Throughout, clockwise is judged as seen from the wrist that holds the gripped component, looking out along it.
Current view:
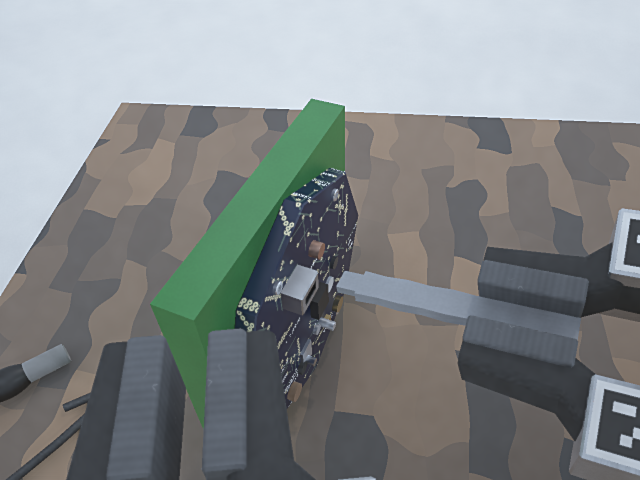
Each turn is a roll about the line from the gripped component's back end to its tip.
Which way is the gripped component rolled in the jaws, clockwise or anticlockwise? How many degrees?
18° clockwise
